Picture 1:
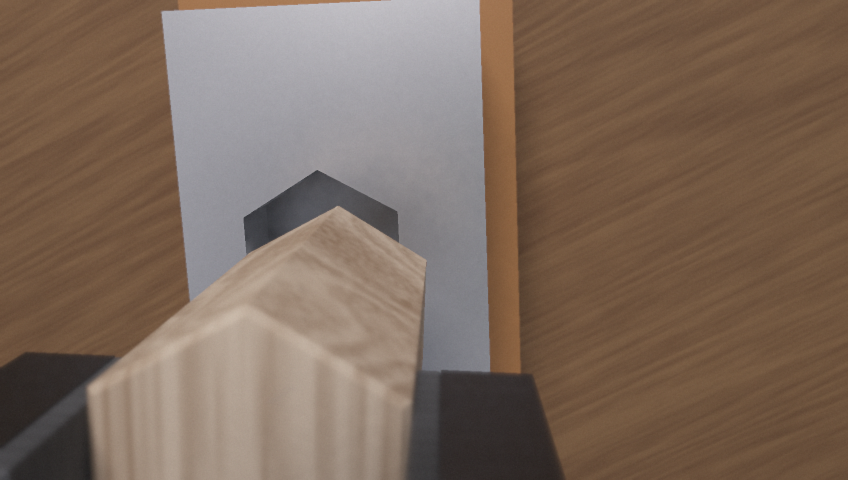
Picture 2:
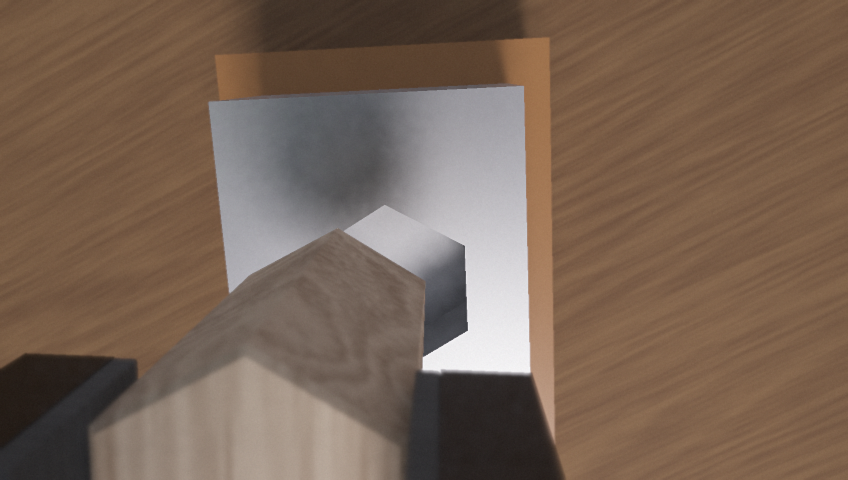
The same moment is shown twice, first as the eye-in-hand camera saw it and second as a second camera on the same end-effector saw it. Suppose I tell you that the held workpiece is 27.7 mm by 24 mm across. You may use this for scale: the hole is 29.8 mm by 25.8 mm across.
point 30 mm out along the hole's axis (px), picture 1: [286, 304]
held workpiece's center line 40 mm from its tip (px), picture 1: [271, 436]
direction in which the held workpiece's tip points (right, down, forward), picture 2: [0.03, -0.19, 0.98]
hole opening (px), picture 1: [323, 258]
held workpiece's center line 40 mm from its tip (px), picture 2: [272, 468]
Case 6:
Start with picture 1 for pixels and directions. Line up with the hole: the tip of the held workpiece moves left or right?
left
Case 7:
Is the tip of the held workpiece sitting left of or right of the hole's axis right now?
right
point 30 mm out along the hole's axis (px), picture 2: [372, 358]
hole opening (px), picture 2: [390, 291]
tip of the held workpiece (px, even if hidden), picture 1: [337, 304]
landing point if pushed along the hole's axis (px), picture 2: [357, 280]
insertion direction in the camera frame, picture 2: [0.03, -0.21, 0.98]
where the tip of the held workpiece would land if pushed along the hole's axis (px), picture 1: [356, 269]
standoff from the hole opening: 2.26 cm
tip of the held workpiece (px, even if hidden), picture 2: [337, 325]
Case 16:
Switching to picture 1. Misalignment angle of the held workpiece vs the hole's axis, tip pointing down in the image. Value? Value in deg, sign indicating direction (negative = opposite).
-1
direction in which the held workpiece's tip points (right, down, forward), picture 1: [0.03, -0.19, 0.98]
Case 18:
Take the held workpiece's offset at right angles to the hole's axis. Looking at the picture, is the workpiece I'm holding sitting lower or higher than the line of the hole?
lower
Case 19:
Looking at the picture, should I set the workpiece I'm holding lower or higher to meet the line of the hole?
higher
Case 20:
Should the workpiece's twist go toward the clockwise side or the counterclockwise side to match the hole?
counterclockwise
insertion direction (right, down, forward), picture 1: [0.02, -0.17, 0.99]
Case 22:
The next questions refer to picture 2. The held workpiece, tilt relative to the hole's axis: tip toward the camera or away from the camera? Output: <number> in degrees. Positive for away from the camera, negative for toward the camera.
1
